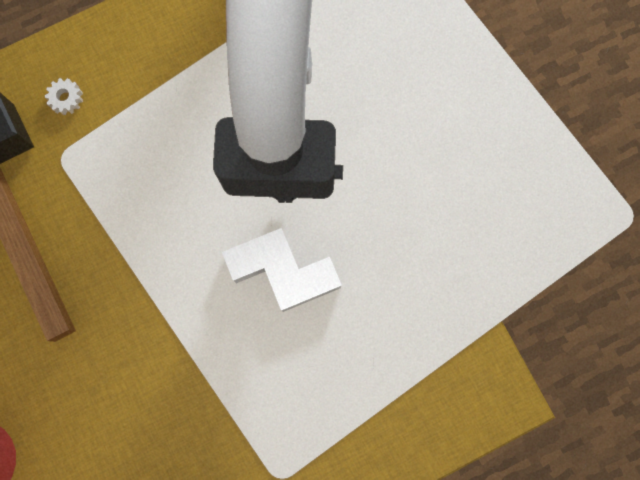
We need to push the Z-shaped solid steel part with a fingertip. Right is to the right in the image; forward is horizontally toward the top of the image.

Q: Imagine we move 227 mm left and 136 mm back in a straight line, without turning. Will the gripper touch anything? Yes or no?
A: Yes
